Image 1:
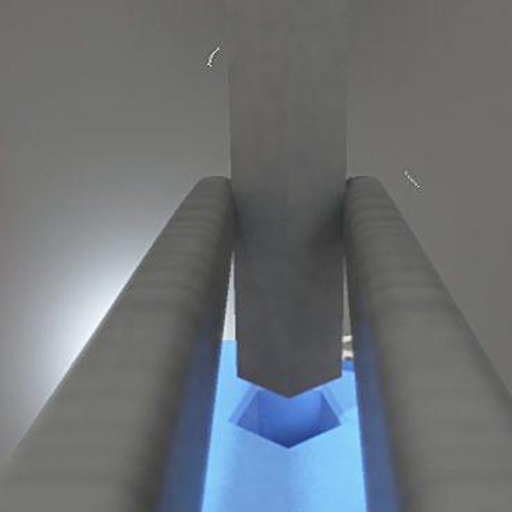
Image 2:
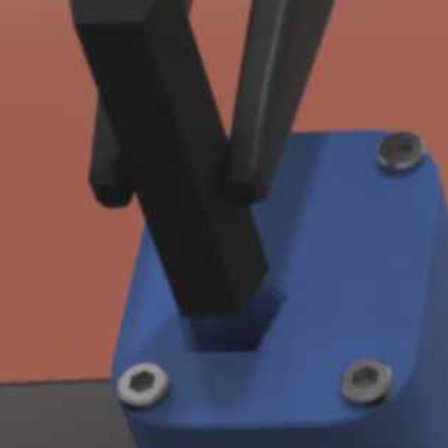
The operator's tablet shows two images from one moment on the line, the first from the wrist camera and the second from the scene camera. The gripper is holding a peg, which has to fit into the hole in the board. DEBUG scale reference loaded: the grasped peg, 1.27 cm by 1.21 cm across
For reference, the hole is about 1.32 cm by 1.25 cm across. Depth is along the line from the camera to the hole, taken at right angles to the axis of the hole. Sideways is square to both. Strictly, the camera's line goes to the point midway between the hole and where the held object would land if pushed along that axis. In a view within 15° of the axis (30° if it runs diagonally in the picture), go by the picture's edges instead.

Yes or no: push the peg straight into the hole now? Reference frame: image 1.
Yes. It's lined up and straight, so slide it straight in.

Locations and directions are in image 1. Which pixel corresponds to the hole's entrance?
(288, 409)

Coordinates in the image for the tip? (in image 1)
(289, 368)

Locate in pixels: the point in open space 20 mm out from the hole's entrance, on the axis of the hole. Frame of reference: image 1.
(288, 265)

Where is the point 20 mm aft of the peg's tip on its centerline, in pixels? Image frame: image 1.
(288, 217)

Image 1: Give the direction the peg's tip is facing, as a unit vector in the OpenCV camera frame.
[0.00, 0.93, 0.36]

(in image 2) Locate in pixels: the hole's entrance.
(229, 313)

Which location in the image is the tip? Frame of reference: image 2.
(218, 282)

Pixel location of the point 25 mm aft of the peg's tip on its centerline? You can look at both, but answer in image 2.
(173, 153)

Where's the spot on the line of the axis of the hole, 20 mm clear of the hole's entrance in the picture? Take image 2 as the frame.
(194, 213)

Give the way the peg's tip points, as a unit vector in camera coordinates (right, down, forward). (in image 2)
[0.11, 0.70, 0.70]

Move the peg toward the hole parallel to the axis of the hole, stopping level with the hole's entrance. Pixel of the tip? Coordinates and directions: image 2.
(228, 312)

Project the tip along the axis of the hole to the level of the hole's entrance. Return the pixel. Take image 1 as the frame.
(289, 410)
